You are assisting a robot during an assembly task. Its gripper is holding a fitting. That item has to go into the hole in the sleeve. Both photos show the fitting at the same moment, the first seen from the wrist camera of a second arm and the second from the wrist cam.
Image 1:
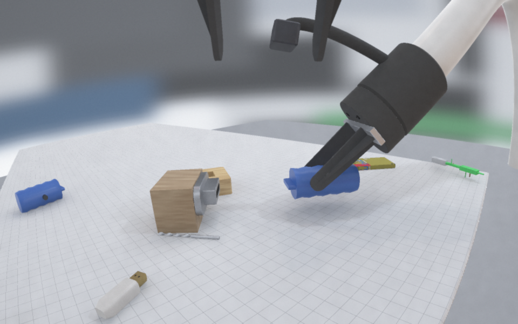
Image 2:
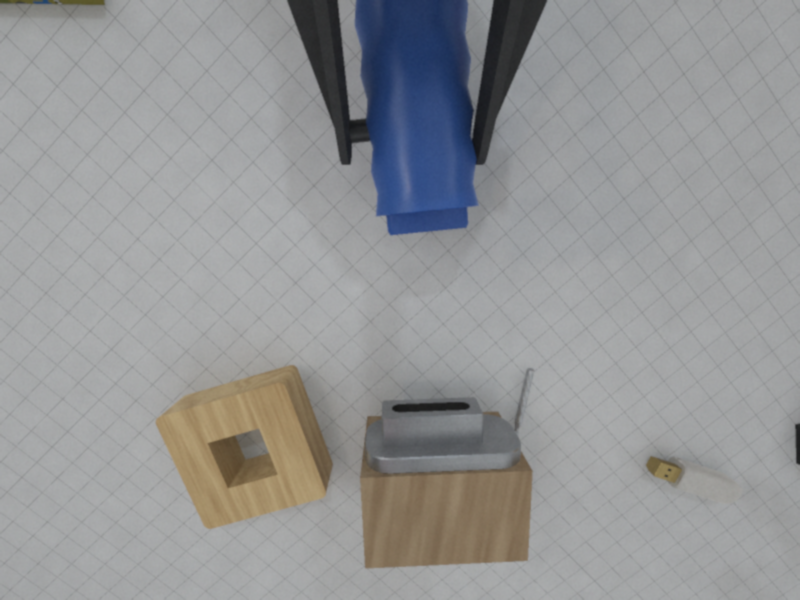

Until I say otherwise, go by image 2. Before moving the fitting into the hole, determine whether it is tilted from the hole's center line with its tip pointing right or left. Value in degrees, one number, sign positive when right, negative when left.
4

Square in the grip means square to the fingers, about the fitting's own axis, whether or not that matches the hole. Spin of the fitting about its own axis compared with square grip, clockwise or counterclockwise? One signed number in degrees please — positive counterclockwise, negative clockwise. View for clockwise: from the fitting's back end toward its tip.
0

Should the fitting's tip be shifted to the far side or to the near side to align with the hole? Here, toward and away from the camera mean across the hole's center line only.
Far side

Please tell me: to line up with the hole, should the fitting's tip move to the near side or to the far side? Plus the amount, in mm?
2 mm to the far side
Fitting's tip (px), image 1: [285, 184]
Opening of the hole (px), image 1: [217, 190]
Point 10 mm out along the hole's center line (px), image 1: [227, 189]
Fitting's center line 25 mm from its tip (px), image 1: [309, 181]
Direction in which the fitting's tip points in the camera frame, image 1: [-0.99, 0.09, -0.09]
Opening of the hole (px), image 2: [430, 406]
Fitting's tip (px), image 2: [428, 231]
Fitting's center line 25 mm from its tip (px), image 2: [422, 158]
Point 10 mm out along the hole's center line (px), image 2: [430, 384]
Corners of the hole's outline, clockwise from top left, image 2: [392, 404], [467, 401], [471, 409], [392, 412]
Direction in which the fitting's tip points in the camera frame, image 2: [0.10, 0.97, 0.21]
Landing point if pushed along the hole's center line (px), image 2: [430, 409]
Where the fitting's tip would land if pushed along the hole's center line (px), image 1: [217, 188]
